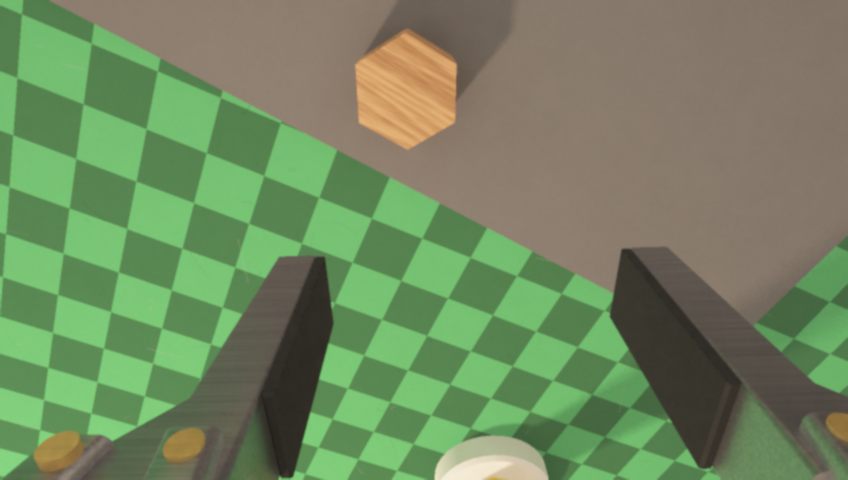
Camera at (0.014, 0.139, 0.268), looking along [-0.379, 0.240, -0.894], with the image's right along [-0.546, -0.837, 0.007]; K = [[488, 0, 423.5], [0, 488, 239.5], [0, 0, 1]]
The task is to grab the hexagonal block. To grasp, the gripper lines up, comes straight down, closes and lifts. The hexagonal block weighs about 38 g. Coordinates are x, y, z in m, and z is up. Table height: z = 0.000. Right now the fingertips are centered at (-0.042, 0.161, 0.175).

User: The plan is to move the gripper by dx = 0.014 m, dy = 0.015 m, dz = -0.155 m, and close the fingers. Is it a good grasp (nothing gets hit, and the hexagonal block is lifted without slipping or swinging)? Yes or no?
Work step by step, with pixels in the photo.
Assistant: Open fingertips: (340, 118) and (466, 115)
Their height above the table: 0.020 m
Way in: clear.
The fingers overlap it by 0.014 m from their tips.
Width at the pads: 0.045 m
Once gripped, the pads press on it head-on.
Weight: about 38 g
Center of mass: (407, 87), 0.014 m horizontally from the middle of where it's gripped
The pads can hold that.
Answer: Yes

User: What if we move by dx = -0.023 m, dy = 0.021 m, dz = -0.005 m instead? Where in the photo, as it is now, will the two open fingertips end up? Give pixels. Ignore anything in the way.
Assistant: (324, 380) and (569, 374)
